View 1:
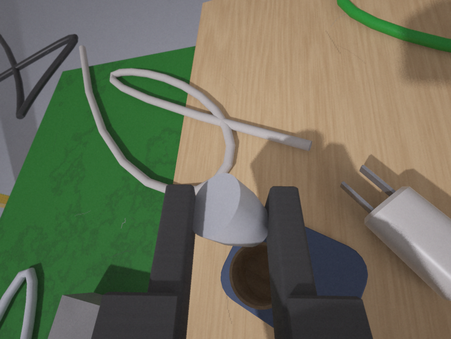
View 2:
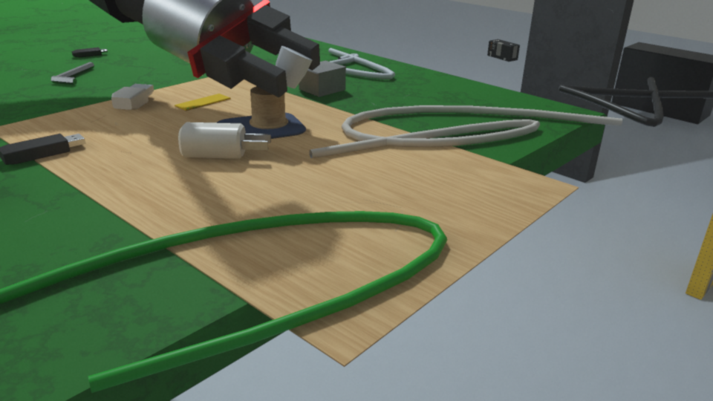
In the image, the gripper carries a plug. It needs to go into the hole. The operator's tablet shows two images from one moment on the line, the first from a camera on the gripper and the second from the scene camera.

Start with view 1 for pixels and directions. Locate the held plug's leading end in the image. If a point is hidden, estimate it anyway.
[253, 225]

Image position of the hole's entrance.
[259, 273]

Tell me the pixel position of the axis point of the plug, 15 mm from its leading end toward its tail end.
[230, 213]

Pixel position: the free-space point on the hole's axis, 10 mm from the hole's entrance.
[253, 274]

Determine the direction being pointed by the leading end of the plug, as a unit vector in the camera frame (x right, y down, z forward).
[0.65, 0.47, 0.60]

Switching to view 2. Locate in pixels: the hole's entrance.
[267, 89]

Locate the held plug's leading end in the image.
[284, 83]

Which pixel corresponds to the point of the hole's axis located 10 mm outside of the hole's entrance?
[266, 77]

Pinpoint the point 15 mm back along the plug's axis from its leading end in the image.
[292, 65]

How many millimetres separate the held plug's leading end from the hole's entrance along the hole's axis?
8.8 mm

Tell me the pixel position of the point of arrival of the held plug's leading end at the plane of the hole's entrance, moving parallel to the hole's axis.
[284, 94]

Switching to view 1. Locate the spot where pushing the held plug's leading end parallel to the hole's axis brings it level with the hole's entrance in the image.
[257, 229]

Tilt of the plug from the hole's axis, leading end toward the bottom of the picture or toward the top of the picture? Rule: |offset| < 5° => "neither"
down

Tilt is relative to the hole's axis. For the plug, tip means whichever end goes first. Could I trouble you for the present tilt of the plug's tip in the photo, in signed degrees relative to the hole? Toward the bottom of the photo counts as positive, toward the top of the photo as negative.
+12°

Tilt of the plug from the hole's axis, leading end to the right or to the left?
right

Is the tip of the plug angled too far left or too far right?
Too far right

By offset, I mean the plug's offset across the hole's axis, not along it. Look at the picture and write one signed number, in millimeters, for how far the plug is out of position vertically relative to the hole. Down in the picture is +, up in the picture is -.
-18.7 mm

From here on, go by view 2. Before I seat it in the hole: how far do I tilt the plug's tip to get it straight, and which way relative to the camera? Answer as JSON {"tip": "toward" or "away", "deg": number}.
{"tip": "away", "deg": 9}

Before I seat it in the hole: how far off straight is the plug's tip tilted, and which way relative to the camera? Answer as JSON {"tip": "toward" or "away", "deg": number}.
{"tip": "toward", "deg": 9}

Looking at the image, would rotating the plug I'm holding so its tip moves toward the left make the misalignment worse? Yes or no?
Yes

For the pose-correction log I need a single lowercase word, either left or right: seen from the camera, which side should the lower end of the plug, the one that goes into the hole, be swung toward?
right
